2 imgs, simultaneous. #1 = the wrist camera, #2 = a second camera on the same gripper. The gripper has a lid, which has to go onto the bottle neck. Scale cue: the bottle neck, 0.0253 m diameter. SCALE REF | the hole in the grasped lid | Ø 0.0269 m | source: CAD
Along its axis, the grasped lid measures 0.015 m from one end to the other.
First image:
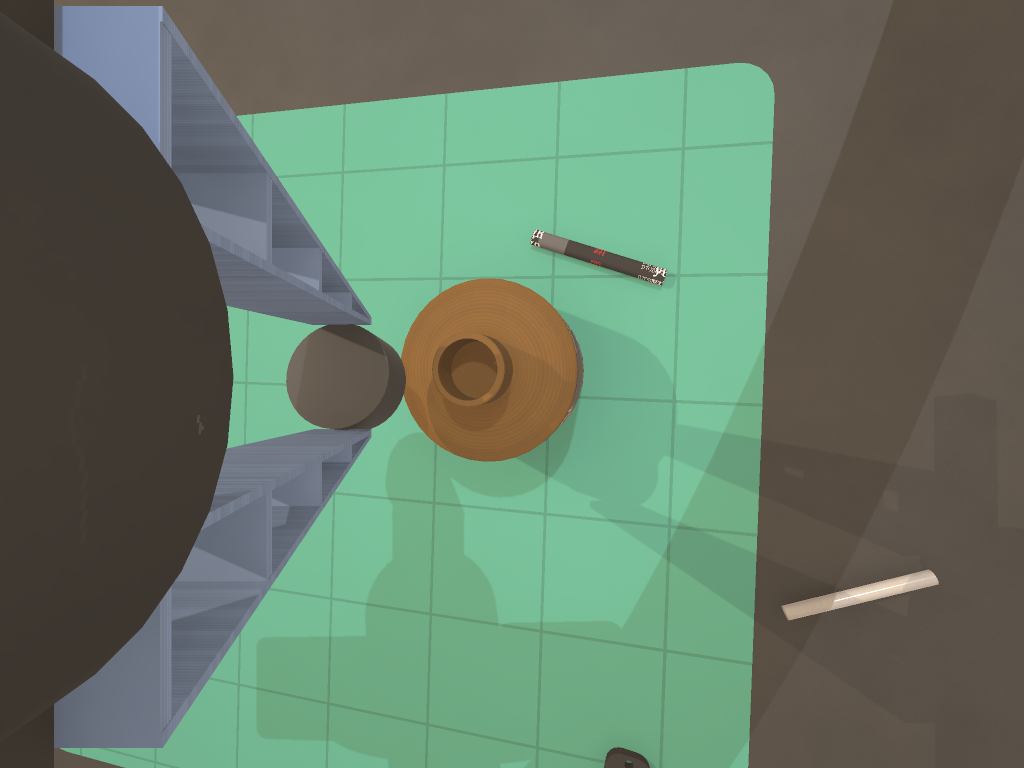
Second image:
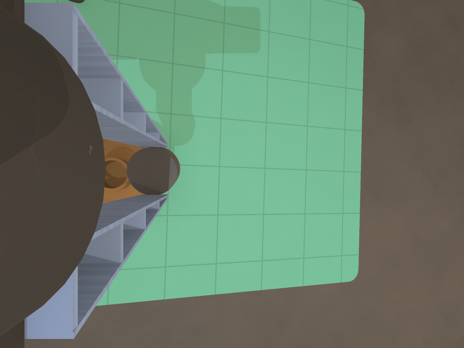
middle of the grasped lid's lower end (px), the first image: (359, 382)
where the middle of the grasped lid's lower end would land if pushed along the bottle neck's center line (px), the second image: (159, 168)
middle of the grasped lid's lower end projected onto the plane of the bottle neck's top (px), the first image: (375, 382)
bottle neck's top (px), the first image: (467, 369)
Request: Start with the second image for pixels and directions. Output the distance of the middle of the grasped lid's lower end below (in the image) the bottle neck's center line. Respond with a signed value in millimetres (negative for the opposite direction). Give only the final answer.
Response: -4.4
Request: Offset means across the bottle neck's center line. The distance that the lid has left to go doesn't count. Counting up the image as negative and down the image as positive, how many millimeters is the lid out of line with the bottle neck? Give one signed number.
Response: -4.4 mm
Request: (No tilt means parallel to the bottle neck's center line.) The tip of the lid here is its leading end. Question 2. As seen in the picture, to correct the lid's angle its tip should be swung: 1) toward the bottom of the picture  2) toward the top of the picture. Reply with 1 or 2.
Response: 1
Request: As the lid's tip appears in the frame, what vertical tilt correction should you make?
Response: Tip tilted down
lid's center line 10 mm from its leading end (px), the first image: (344, 377)
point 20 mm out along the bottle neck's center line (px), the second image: (100, 174)
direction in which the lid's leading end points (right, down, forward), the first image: [0.11, 0.17, 0.98]
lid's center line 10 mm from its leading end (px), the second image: (154, 170)
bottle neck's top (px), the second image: (111, 174)
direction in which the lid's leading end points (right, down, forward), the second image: [-0.11, -0.17, 0.98]
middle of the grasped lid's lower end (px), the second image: (157, 168)
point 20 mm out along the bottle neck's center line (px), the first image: (446, 368)
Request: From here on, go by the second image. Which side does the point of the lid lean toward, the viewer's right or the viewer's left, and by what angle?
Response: The viewer's right, 6°
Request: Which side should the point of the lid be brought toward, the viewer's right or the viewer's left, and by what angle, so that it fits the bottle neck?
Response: The viewer's left, 6°
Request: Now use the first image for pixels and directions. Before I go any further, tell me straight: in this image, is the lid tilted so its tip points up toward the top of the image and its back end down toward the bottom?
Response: No
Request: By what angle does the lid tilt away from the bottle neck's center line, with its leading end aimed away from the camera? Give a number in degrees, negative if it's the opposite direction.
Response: 6
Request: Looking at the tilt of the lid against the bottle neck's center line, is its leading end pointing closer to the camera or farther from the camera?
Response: farther
